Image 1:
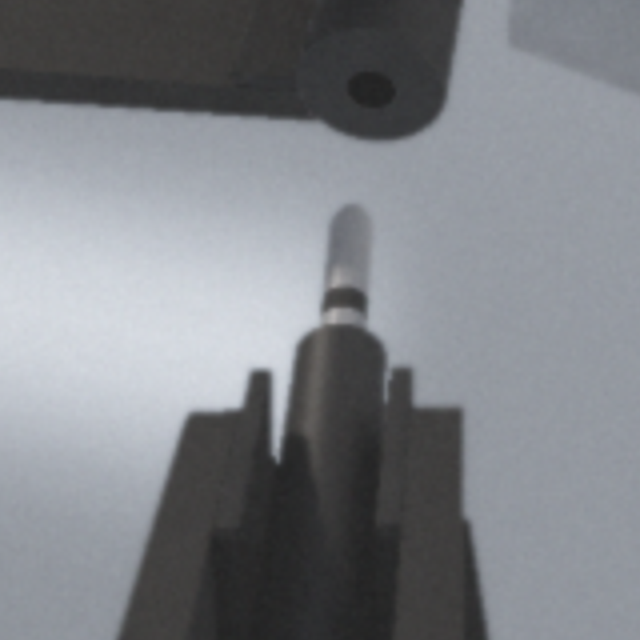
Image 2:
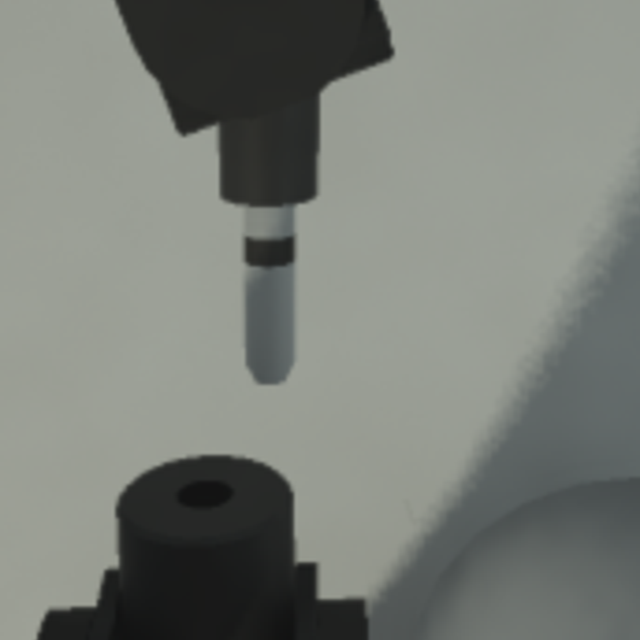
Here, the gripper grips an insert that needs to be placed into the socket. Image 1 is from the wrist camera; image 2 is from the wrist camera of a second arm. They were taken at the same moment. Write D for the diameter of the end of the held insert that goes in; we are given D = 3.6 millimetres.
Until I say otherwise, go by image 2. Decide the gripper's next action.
Tilt the insert's rear end 6° towards the camera, pivoting on its tip. Move the insert 0.5 cm left and 0.1 cm away from the camera. Then slide it straight in.
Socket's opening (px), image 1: (370, 89)
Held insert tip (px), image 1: (352, 213)
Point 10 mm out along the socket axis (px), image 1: (350, 181)
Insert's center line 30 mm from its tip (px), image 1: (321, 576)
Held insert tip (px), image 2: (270, 379)
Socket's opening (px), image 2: (205, 494)
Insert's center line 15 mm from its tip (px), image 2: (268, 168)
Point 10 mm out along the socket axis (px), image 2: (199, 362)
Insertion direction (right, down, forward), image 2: [0.02, 0.98, 0.18]
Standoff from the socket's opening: 0.9 cm
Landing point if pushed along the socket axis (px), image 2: (274, 493)
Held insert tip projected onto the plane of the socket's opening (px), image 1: (370, 133)

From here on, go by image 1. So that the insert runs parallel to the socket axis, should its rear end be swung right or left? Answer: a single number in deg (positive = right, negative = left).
-6
